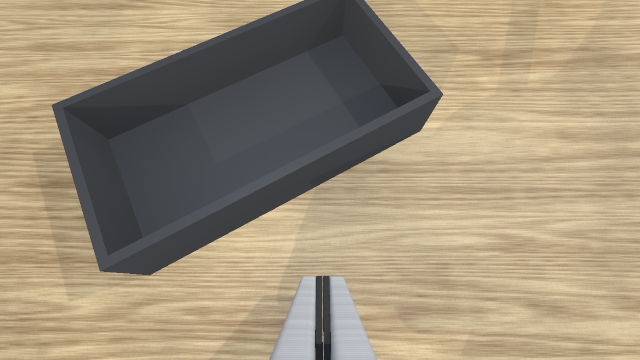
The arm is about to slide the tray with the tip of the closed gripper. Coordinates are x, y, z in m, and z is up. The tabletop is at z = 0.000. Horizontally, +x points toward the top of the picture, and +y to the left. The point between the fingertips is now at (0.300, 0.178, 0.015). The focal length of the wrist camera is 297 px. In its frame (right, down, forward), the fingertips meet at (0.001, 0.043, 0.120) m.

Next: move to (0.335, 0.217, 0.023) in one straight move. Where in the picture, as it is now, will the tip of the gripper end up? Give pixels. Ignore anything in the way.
(228, 197)

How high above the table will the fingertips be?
0.023 m

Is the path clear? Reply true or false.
false
